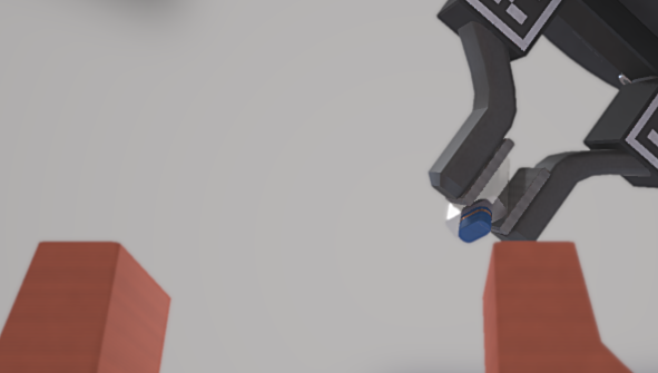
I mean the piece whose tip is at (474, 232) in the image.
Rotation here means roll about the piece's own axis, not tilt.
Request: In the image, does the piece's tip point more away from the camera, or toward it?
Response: Toward
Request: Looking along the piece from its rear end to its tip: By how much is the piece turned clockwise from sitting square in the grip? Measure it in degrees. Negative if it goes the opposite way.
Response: -16
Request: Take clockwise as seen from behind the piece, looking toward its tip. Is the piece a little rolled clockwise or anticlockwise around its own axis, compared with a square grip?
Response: Anticlockwise
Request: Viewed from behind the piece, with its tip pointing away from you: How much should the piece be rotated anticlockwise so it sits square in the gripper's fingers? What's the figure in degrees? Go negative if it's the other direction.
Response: -16
